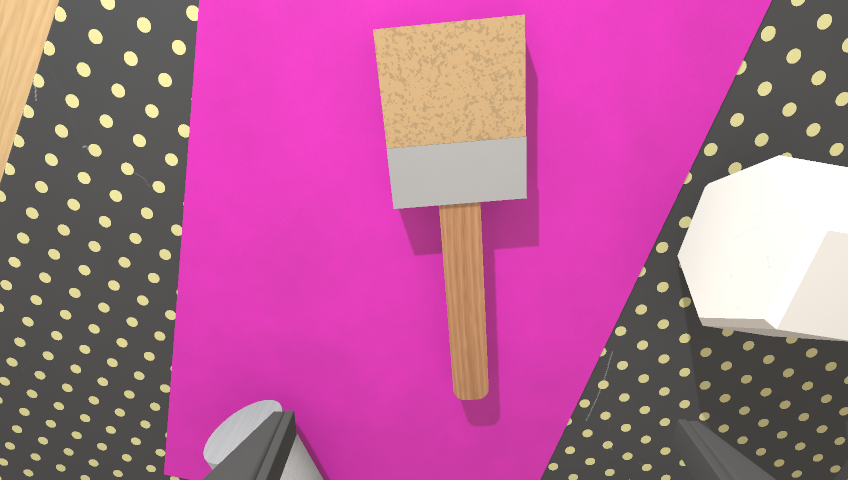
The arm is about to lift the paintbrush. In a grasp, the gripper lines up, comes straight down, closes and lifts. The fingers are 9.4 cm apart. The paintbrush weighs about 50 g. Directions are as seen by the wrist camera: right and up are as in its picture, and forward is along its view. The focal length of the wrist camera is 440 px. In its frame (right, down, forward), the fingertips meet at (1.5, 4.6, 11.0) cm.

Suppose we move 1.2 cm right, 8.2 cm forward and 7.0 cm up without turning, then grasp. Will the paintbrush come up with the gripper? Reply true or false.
true
